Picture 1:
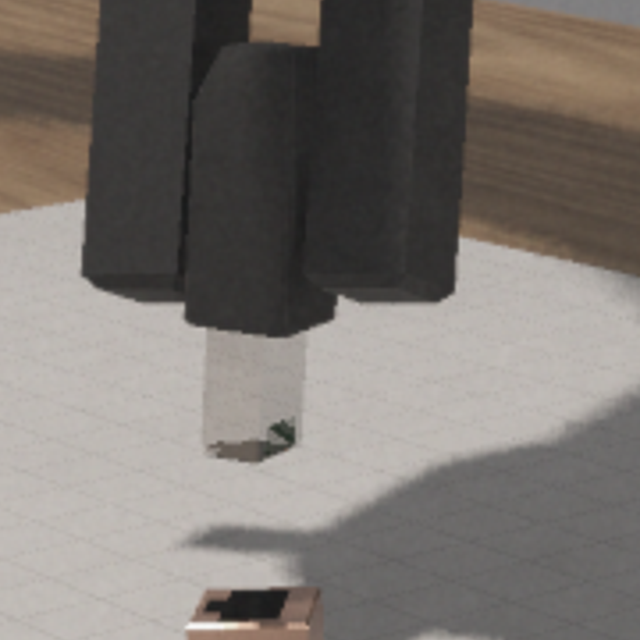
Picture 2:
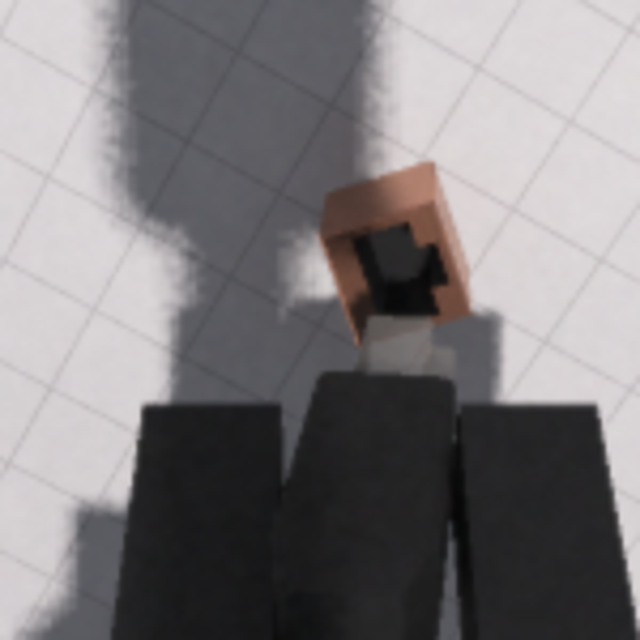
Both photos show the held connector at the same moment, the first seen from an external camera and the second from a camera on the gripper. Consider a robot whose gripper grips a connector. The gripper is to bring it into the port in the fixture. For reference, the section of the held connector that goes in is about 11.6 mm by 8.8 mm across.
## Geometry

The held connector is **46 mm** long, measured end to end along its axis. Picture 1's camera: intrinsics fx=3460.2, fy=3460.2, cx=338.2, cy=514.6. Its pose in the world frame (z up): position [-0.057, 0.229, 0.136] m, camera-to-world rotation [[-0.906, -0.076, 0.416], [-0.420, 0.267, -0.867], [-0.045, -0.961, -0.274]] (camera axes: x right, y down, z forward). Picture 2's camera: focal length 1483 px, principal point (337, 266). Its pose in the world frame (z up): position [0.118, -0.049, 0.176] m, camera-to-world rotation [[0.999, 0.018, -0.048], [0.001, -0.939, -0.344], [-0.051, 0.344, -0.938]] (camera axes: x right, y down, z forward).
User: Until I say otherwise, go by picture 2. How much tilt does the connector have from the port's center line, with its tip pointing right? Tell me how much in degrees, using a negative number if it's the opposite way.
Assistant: 5
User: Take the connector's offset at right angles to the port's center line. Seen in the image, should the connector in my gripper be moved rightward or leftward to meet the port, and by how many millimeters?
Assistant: Leftward, 0.9 mm
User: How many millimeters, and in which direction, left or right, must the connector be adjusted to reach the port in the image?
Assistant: 0.9 mm, left
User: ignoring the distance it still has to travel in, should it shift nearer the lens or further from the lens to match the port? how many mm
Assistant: nearer the lens, 3.4 mm
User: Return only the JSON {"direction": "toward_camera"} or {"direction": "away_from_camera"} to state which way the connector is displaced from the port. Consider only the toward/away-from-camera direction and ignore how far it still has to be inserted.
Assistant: {"direction": "away_from_camera"}
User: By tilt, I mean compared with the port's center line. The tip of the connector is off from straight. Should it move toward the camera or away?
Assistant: away
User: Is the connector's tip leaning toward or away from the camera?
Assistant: It's leaning toward the camera.
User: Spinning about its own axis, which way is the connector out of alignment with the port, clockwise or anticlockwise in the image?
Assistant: It's out clockwise.
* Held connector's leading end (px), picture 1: (253, 451)
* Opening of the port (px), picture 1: (254, 605)
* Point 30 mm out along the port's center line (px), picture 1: (240, 351)
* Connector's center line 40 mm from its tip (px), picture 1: (271, 102)
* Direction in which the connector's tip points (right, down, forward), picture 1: [-0.06, 0.97, 0.25]
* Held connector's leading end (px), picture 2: (400, 366)
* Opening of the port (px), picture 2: (395, 277)
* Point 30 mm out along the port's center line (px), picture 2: (391, 387)
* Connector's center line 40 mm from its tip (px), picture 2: (354, 600)
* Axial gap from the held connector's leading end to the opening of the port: 17.4 mm
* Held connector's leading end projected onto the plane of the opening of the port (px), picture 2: (402, 304)
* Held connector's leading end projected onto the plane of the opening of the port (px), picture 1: (261, 596)
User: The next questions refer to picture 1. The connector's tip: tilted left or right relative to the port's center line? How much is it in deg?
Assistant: Left, 6°
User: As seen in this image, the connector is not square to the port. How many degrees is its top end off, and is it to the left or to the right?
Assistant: 6 degrees, to the right
